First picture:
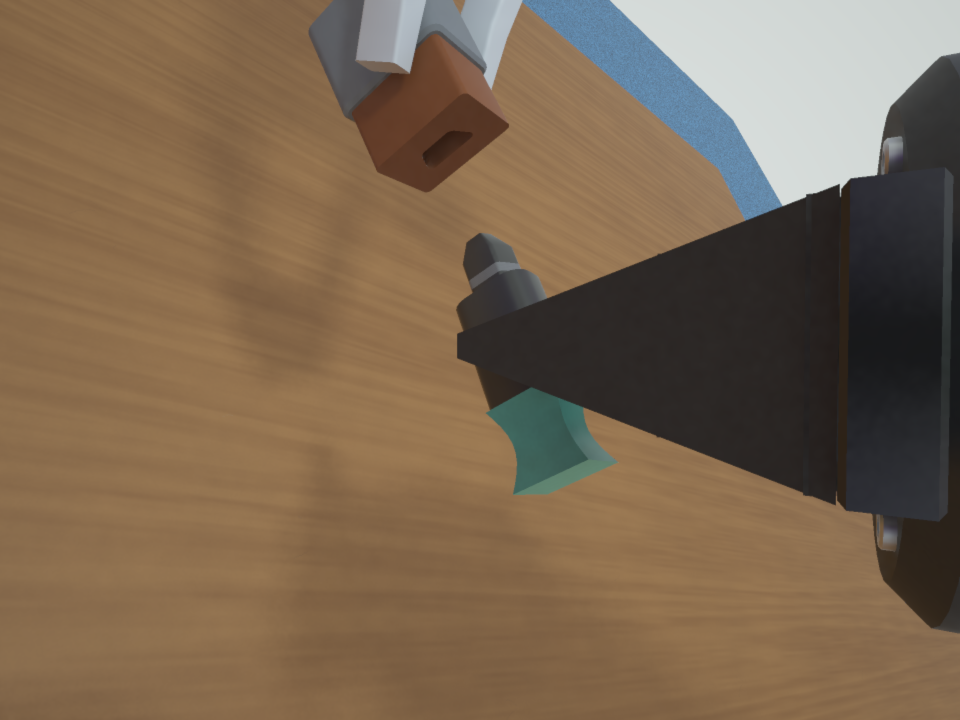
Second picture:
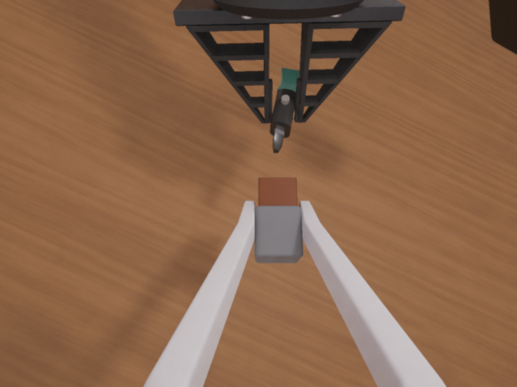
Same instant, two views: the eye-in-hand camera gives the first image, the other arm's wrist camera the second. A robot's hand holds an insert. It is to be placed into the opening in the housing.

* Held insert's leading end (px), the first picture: x=476, y=240
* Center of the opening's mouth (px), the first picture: x=444, y=147
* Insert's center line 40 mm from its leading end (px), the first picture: x=549, y=432
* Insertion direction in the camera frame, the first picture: [-0.40, -0.88, 0.24]
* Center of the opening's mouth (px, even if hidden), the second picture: x=276, y=186
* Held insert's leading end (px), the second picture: x=275, y=151
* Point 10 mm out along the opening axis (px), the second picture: x=276, y=167
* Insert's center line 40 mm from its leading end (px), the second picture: x=288, y=89
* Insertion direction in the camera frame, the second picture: [0.00, 0.94, -0.34]
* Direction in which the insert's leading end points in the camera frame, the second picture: [-0.19, 0.93, -0.33]
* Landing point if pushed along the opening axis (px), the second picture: x=276, y=187
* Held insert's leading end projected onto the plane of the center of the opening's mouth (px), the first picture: x=436, y=154
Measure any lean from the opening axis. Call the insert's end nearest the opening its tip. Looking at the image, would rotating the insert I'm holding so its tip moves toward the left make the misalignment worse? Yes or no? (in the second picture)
Yes
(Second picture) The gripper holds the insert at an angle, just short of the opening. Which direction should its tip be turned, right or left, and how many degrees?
Right, 11 degrees
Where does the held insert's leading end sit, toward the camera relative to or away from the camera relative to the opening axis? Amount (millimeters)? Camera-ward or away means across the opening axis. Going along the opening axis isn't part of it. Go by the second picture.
Away, 2 mm
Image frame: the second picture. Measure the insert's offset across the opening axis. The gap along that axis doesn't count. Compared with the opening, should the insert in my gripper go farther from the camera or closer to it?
It should go closer to the camera.
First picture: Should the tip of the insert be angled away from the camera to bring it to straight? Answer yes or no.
no
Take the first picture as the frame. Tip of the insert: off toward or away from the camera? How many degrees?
Away, 10°
